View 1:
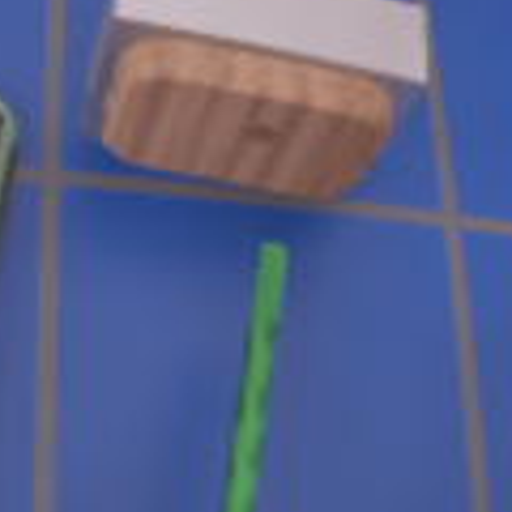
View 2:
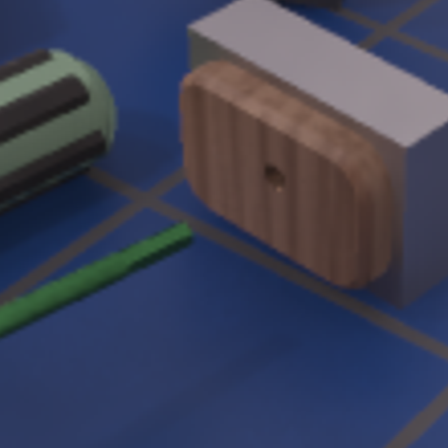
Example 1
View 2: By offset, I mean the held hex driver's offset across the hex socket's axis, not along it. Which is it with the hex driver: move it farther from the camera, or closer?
Move it farther from the camera, 3 mm.
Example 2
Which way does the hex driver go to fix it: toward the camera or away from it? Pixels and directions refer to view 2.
Away from the camera, 3 mm.
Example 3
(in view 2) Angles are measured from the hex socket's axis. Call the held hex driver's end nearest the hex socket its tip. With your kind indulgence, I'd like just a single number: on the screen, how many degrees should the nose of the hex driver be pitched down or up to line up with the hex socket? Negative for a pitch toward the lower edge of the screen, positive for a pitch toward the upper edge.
+5°
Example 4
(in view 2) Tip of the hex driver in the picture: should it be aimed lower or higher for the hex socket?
higher
